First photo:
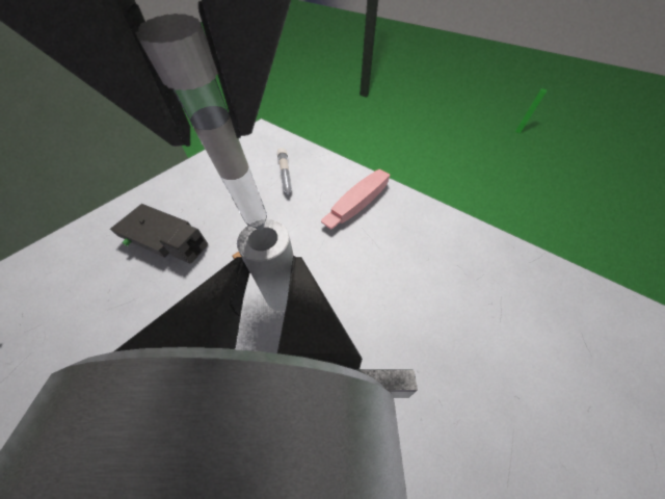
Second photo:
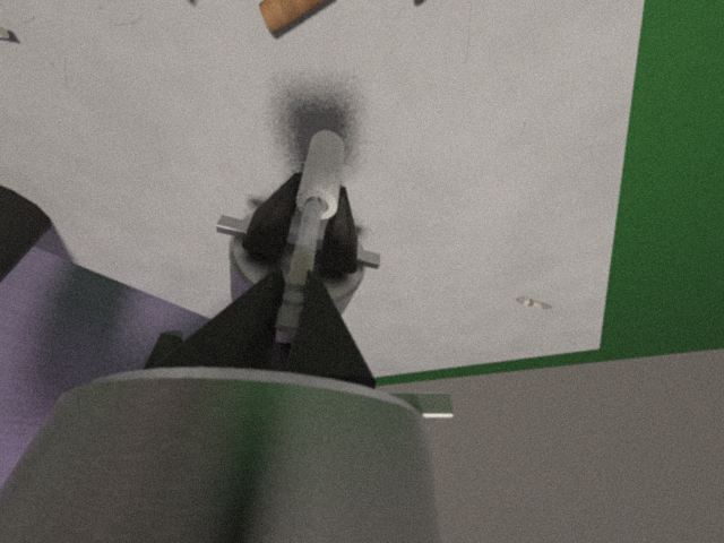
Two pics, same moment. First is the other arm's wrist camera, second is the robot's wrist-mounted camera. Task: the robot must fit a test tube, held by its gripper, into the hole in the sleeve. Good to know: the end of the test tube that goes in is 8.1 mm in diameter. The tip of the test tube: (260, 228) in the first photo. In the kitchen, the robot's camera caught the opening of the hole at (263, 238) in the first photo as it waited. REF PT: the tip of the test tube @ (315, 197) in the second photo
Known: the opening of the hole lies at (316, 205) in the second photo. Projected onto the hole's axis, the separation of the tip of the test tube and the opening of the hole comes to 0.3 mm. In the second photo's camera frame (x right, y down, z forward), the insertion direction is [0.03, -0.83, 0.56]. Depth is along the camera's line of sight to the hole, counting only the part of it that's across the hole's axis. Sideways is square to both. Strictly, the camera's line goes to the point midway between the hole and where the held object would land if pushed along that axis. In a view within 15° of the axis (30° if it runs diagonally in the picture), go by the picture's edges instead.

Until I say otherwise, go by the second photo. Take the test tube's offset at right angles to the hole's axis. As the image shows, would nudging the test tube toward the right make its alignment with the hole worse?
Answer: No
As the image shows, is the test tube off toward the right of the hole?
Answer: No
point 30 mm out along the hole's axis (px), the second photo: (307, 257)
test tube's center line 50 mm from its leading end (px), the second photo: (294, 302)
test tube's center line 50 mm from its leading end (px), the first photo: (198, 91)
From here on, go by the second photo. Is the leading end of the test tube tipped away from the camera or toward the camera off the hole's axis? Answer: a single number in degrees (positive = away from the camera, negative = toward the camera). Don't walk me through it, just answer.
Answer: -6.8
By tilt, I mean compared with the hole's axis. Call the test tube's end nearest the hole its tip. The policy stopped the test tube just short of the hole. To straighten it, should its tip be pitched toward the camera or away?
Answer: Its tip should be pitched away from the camera.
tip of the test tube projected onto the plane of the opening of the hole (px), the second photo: (315, 197)
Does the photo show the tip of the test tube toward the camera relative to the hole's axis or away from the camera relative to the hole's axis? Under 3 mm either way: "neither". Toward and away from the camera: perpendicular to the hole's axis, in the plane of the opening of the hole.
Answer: toward
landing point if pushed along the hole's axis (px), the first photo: (260, 228)
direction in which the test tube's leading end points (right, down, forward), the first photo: [-0.01, 0.47, 0.88]
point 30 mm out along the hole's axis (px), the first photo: (237, 170)
